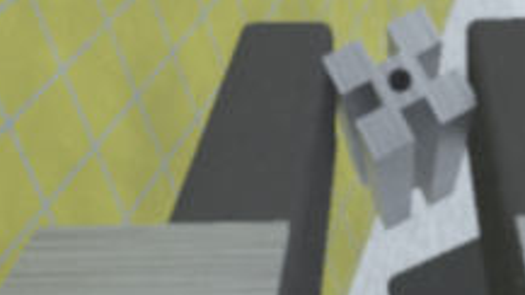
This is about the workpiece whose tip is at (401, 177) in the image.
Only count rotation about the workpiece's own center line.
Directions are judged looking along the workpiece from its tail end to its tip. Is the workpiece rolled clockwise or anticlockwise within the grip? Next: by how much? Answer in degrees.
28° anticlockwise
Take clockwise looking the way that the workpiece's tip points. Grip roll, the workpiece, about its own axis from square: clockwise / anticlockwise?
anticlockwise
